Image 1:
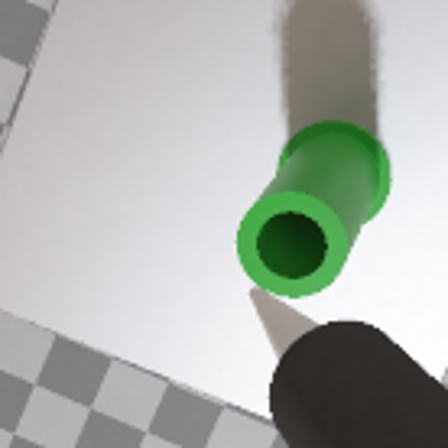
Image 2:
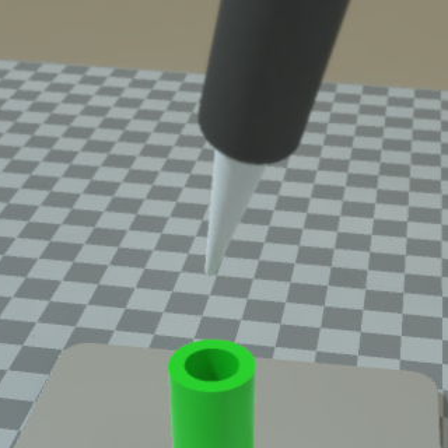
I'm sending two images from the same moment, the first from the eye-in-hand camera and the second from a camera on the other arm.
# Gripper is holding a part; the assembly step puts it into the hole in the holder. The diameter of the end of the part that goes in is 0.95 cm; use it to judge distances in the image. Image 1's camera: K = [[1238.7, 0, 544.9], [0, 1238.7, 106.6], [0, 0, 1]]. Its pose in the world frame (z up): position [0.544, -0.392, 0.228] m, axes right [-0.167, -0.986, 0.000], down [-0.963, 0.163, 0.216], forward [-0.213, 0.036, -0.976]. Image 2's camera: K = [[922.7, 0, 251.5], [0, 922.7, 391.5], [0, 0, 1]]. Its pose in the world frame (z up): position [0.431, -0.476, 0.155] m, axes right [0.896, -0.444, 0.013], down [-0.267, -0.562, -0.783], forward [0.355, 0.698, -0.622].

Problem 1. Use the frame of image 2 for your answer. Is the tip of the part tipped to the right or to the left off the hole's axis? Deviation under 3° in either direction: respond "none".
left
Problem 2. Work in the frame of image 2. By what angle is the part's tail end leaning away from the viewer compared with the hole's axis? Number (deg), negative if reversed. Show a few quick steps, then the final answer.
If it were straight, the part would be seen about 59° from end-on
It's seen about 35° from end-on
Its tail end leans 59 - 35 = 24° toward the viewer, so its tip points away from the viewer
Final answer: -24
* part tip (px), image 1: [255, 292]
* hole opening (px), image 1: [291, 245]
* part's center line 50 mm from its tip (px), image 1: [371, 425]
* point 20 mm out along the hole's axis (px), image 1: [263, 292]
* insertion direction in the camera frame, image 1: [0.00, -0.22, 0.98]
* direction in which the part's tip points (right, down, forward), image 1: [-0.44, -0.14, 0.89]
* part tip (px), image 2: [210, 271]
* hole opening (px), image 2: [212, 364]
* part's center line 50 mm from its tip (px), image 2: [266, 64]
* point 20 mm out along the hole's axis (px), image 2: [210, 276]
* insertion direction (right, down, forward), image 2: [-0.01, 0.78, 0.62]
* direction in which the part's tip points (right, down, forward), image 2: [-0.19, 0.44, 0.87]
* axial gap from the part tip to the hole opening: 20.6 mm
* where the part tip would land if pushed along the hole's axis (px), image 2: [211, 361]
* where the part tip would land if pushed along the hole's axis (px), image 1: [286, 244]
